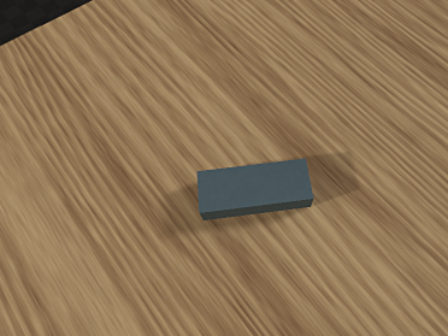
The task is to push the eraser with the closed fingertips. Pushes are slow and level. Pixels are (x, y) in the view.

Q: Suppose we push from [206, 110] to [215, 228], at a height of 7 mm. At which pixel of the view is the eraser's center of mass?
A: [254, 189]

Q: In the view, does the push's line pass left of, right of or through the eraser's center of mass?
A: Left of it

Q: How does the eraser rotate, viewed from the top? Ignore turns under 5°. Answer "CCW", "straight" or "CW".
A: CCW
